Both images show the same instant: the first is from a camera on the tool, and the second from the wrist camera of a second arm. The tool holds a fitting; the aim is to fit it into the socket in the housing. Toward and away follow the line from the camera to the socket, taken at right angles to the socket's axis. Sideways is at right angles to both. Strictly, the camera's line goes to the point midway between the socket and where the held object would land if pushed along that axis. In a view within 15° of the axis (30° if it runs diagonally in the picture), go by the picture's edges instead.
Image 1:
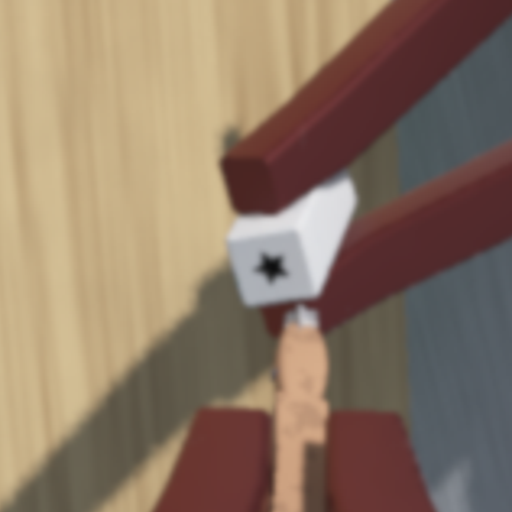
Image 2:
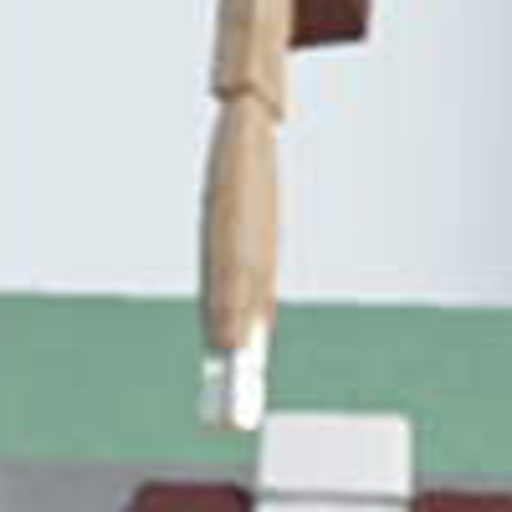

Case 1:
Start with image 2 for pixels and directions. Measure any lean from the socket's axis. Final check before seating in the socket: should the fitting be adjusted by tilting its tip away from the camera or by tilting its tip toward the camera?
It should be adjusted by tilting its tip 10.5° toward the camera.
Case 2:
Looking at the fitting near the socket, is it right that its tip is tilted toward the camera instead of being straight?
No
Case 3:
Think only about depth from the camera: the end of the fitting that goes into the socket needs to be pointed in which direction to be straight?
Toward the camera
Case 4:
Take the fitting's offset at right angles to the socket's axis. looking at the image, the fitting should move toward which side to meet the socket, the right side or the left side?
the right side
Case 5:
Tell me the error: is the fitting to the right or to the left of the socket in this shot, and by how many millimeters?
To the left, 8 millimeters
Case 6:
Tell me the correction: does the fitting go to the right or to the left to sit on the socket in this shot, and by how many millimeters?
To the right, 8 millimeters
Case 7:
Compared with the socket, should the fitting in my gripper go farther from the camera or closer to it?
It should go farther from the camera.
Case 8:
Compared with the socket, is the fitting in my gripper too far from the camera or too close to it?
It's too close to the camera.
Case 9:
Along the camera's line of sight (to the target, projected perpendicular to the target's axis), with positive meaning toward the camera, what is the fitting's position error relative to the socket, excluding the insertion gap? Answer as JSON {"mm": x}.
{"mm": 2}
